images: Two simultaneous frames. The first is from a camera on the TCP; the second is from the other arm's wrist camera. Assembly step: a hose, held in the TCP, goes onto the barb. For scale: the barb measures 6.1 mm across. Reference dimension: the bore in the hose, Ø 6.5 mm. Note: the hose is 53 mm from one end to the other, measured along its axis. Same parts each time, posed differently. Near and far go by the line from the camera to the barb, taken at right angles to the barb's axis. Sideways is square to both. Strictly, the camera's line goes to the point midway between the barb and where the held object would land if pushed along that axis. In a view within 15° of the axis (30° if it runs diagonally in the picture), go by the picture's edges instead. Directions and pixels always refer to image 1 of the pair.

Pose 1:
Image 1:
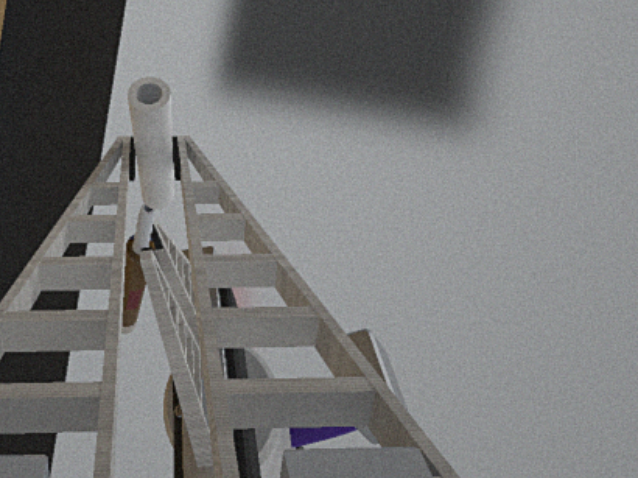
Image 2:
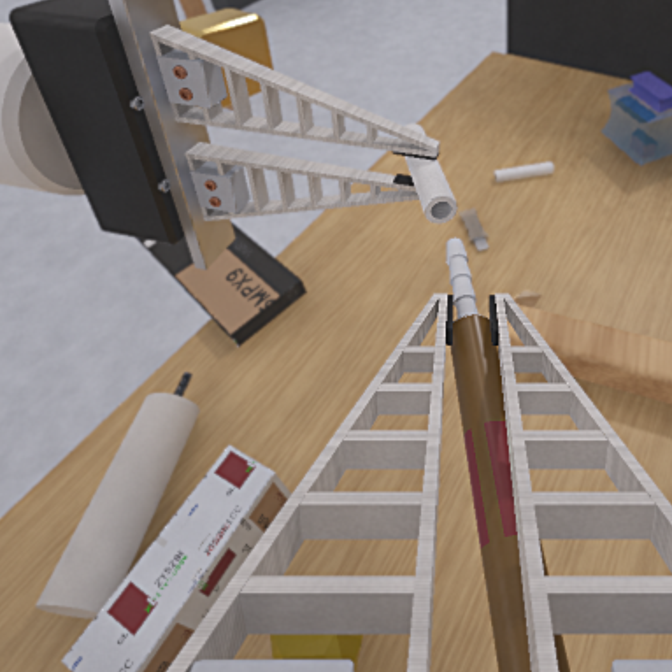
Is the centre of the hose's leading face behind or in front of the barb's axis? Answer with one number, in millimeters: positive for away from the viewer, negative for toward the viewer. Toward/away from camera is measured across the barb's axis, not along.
-2.0
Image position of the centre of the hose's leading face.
(157, 194)

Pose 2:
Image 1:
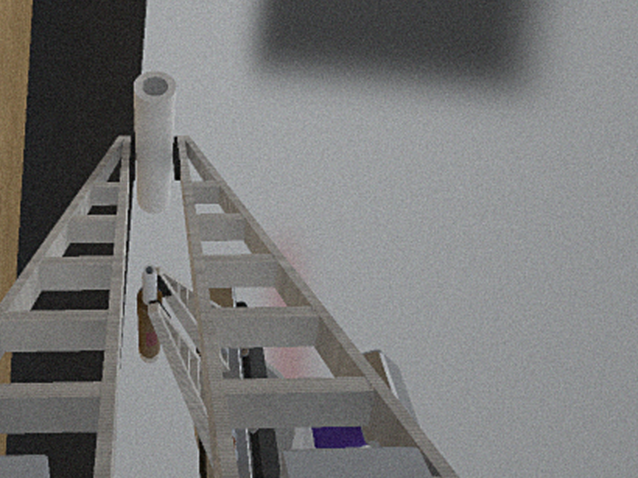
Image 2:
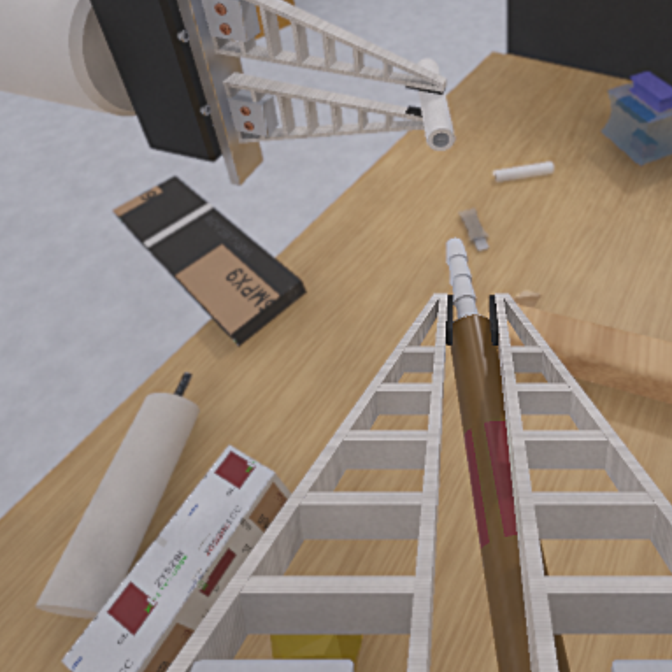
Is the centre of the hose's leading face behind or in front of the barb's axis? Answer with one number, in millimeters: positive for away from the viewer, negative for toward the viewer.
2.0
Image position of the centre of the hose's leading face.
(153, 199)

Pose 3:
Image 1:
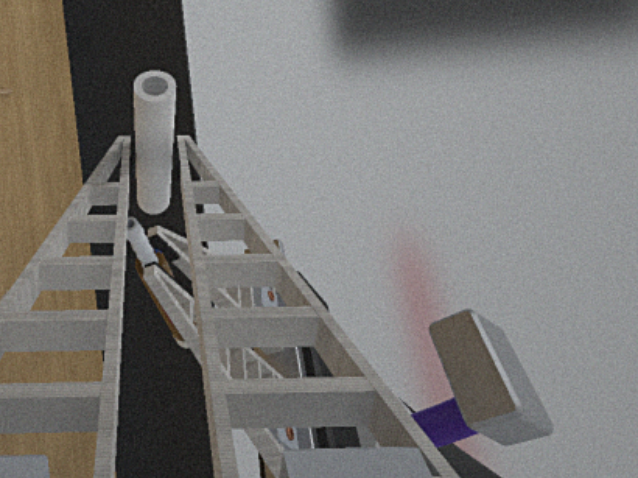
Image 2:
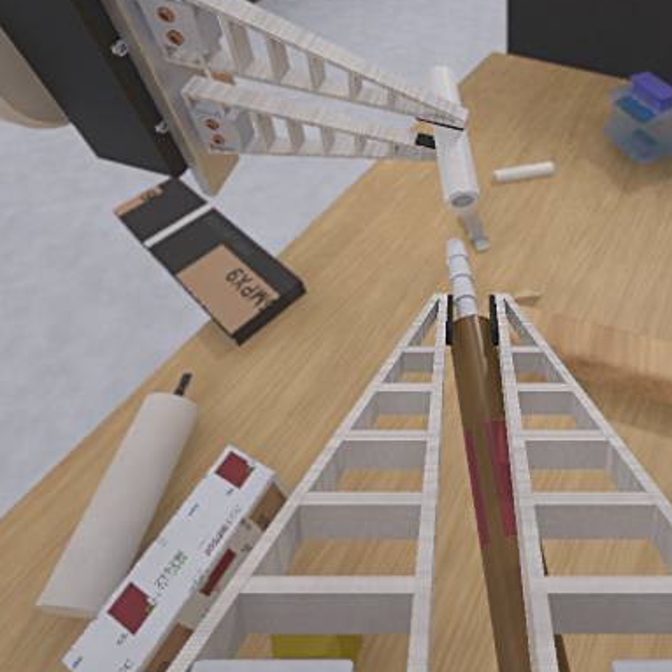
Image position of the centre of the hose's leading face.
(153, 199)
